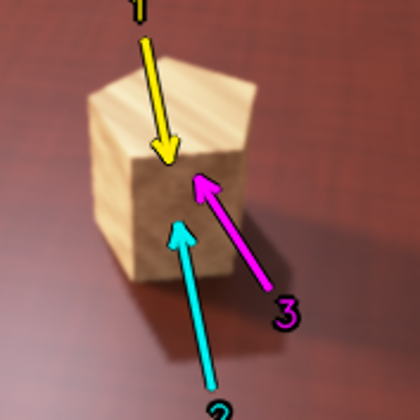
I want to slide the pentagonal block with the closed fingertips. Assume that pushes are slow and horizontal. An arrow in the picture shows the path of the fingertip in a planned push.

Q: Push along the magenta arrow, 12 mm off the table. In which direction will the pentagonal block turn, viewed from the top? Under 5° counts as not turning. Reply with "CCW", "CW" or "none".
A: CCW
